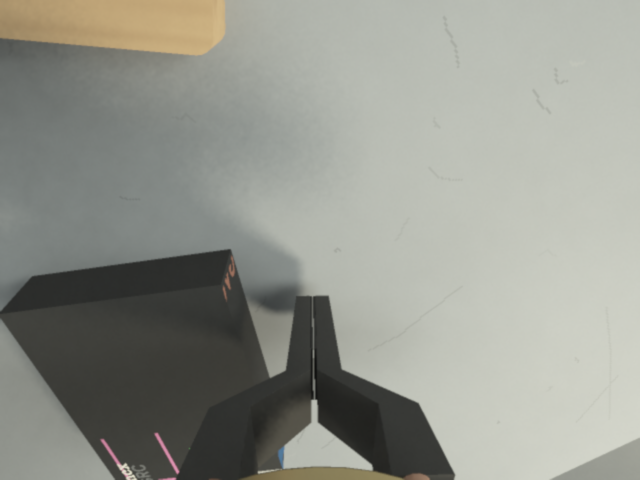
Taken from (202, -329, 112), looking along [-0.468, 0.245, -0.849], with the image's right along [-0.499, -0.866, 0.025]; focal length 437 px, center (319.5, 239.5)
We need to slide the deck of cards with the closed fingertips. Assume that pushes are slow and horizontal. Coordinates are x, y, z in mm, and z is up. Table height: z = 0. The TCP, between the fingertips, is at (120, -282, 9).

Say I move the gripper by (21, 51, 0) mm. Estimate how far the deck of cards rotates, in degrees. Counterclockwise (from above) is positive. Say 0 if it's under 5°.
26
